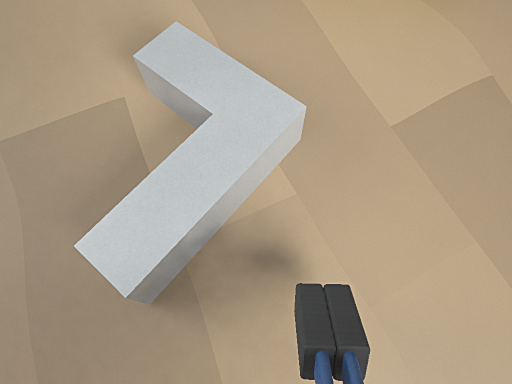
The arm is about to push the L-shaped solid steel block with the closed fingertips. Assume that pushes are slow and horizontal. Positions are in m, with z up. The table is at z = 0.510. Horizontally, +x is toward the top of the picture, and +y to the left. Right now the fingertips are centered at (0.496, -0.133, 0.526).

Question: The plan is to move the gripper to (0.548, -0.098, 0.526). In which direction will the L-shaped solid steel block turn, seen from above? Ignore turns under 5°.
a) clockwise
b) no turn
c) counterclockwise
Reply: b
